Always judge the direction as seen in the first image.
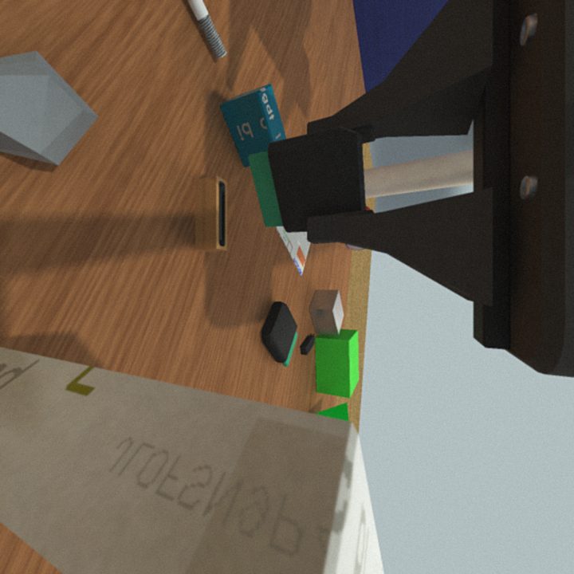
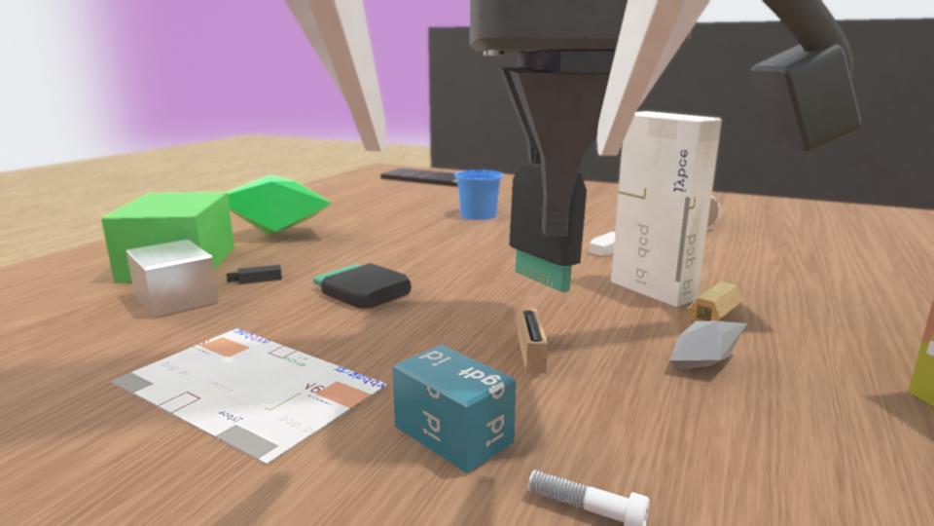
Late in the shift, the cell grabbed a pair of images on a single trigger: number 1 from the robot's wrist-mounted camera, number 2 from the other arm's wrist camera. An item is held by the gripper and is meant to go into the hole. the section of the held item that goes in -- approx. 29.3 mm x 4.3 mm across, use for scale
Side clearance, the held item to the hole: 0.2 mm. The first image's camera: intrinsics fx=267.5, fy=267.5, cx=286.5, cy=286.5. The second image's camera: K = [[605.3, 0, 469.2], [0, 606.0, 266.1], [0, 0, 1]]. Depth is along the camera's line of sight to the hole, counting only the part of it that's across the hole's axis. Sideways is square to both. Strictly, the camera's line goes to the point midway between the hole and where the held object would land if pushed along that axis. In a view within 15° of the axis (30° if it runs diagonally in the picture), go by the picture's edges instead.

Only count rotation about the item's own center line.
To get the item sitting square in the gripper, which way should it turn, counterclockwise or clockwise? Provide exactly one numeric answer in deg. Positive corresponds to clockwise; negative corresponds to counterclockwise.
+31

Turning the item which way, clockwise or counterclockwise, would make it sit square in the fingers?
clockwise
